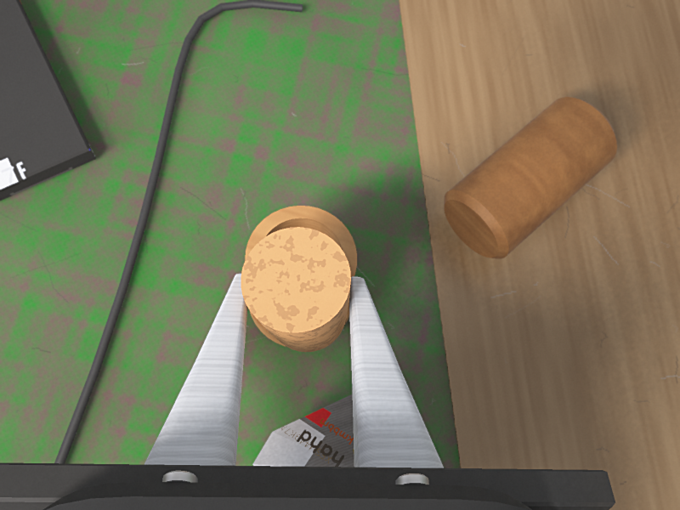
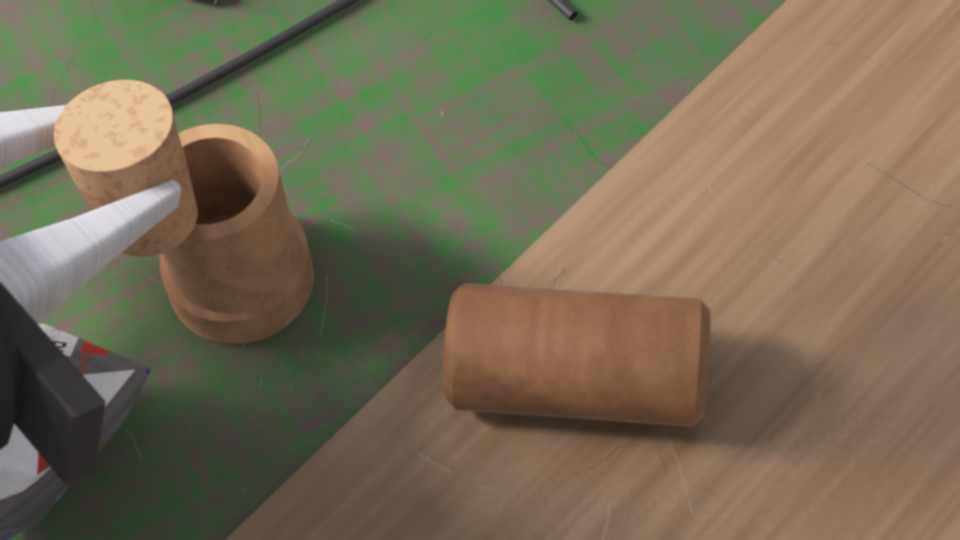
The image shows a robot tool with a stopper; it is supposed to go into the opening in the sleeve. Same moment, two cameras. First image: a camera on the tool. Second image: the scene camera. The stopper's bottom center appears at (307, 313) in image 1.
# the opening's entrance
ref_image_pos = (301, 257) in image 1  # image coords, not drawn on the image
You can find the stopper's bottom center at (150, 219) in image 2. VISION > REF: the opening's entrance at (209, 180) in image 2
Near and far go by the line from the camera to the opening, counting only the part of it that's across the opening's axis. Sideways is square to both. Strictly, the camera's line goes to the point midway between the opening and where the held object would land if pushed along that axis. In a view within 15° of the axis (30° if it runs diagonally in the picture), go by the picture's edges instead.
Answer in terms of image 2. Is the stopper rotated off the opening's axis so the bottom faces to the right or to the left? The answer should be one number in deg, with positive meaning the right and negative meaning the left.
1
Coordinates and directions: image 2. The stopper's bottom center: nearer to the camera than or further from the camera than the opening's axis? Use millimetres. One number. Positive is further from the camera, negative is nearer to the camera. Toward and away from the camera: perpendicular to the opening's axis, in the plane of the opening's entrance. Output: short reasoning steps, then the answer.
Image 2: bottom at (150, 219), opening at (209, 180)
Image 1: bottom at (307, 313), opening at (301, 257)
Let g be the gap along the axis, d the offset away from image 2's camera, and s the offset to the right in image 2
s ≈ -13.0 mm
In image 2 it looks -3.7 mm out along the axis: 0.59 g + 0.81 d + 0.03 s = -3.7
In image 1 it looks 1.6 mm across the axis (right is positive): -0.93 d + 0.37 s = 1.6
Solving: g = 3.9 mm, d = -6.9 mm
So: -6.9
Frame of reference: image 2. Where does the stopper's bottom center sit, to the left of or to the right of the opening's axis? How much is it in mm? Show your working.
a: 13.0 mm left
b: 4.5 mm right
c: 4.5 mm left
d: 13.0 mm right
Bottom at (150, 219), opening at (209, 180)
Gap along the axis ≈ 3.7 mm
Pushed straight in, it lands at (154, 229)
Its miss has a component of 67.8 px to the left
Scale that way ≈ 5.21 px/mm
Offset = 67.8 / 5.21 = 13.0 mm
So: a
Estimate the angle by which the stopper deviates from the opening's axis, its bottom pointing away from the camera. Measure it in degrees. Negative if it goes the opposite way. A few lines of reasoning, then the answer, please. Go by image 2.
If it were straight, the stopper would be seen about 35° from end-on
It's seen about 41° from end-on
Its tail end leans 41 - 35 = 6° further from the camera, so its bottom points nearer to the camera
So: -6
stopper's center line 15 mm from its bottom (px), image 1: (301, 295)
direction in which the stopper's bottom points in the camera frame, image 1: [0.04, 0.33, 0.94]
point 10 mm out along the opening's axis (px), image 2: (199, 150)
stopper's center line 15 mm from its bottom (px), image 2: (130, 169)
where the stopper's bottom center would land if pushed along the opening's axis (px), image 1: (307, 316)
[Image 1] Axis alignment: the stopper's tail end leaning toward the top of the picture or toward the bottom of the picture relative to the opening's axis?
up
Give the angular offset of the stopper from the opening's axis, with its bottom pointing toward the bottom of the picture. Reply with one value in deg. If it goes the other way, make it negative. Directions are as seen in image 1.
2
